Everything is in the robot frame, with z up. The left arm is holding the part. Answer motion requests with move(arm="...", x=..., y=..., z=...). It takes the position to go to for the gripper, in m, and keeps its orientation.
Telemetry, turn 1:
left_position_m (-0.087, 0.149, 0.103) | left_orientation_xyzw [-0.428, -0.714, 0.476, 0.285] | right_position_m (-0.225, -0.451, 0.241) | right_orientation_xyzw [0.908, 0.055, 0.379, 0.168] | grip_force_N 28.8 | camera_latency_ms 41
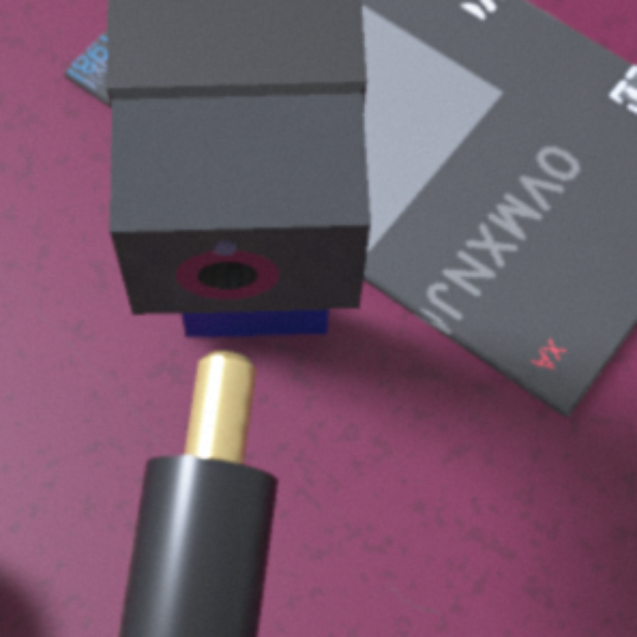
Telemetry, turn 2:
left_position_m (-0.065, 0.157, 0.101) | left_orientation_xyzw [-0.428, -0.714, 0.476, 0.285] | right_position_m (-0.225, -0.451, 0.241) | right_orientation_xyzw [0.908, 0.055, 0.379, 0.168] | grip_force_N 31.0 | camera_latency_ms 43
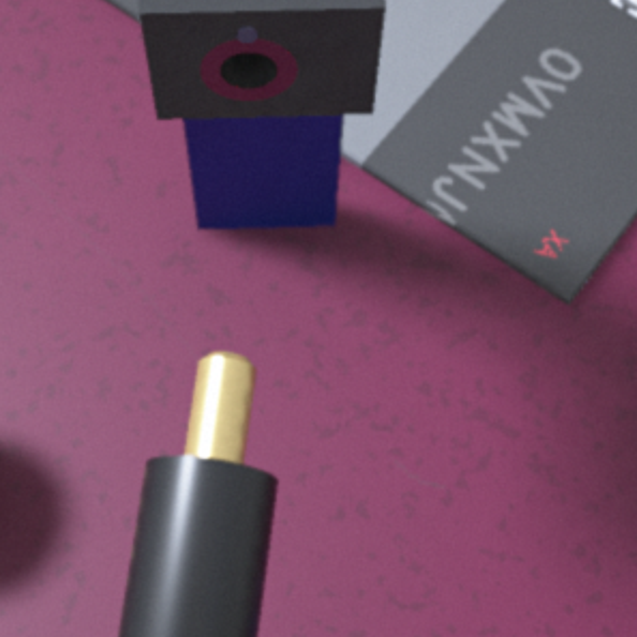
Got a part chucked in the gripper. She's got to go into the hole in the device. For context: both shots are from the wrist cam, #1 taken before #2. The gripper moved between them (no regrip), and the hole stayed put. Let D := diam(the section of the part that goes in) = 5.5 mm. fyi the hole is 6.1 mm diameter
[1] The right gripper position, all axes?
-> (-0.225, -0.451, 0.241)
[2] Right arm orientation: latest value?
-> [0.908, 0.055, 0.379, 0.168]
